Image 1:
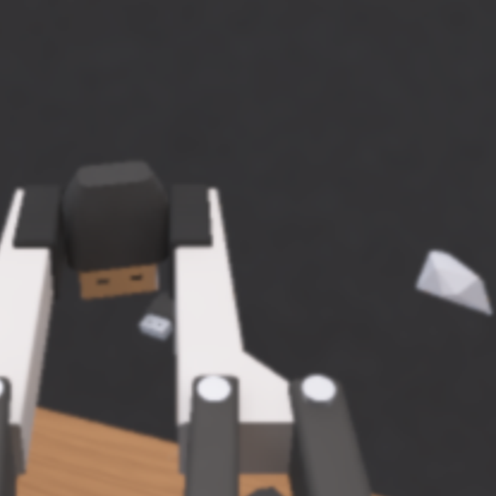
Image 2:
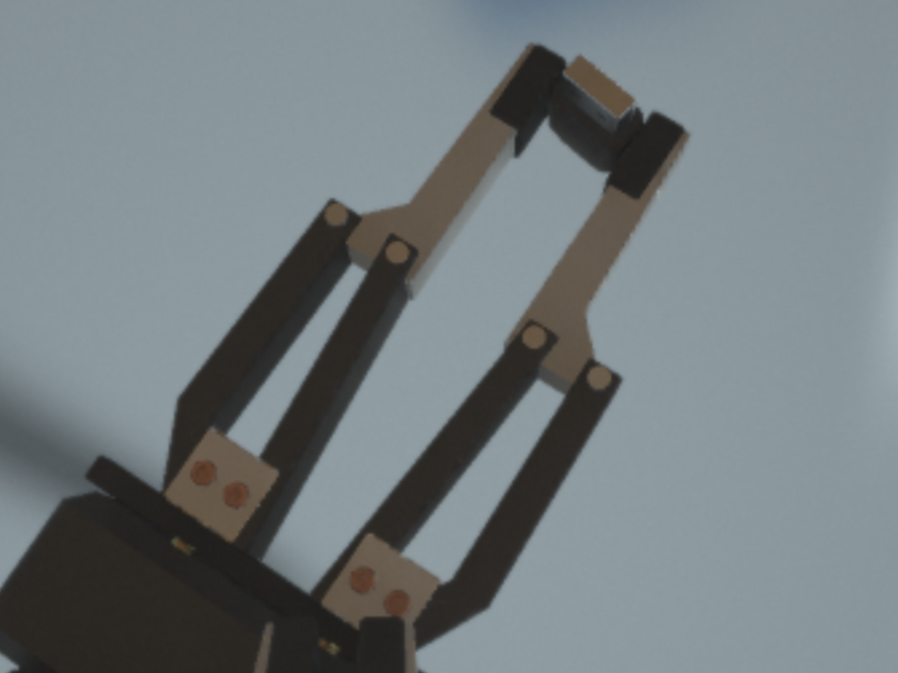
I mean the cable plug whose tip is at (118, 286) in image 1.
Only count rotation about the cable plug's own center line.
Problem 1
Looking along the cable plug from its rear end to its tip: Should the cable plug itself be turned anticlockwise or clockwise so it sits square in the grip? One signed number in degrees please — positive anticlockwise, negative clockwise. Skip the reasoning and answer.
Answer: -10

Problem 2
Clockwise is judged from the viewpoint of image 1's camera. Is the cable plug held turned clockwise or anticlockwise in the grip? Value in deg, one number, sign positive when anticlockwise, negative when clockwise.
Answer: 10

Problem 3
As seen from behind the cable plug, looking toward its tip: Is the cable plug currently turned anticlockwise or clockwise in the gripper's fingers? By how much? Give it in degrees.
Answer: anticlockwise, 10°

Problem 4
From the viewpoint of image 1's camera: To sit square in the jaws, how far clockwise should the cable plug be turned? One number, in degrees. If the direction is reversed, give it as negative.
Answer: 10
